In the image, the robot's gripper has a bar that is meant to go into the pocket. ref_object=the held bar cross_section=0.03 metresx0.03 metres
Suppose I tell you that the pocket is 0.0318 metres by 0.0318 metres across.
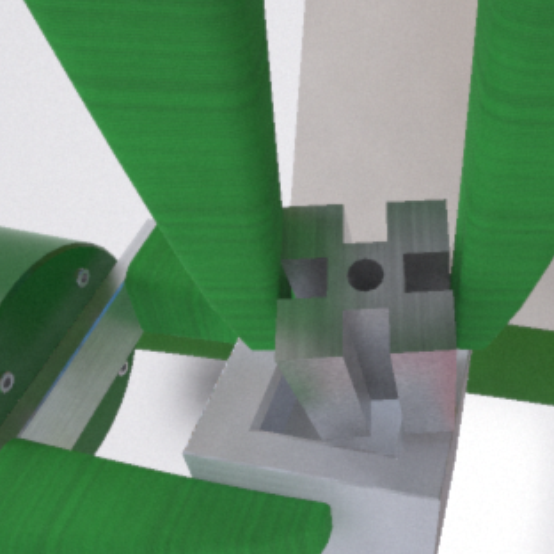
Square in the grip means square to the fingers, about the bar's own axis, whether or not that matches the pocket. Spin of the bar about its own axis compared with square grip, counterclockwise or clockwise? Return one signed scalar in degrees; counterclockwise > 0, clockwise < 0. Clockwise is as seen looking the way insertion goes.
1
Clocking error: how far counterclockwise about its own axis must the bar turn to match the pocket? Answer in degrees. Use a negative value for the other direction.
-14
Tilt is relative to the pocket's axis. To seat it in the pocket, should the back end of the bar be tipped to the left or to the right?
right
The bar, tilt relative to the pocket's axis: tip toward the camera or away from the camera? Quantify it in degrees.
15° away
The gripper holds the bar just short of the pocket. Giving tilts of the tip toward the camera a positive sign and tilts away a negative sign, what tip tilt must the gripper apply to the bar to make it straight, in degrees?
+15°
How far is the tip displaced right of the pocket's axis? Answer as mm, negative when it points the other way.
10
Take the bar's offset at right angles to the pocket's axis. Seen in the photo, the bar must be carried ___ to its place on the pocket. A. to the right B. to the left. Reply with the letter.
B
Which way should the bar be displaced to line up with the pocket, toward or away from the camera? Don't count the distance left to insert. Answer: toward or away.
away
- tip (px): (386, 372)
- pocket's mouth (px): (344, 382)
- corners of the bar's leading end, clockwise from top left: (324, 318), (446, 312), (454, 430), (322, 439)
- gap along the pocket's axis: 7 mm
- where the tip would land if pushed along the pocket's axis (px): (387, 390)
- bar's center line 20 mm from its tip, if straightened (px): (386, 318)
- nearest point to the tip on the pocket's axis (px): (342, 365)
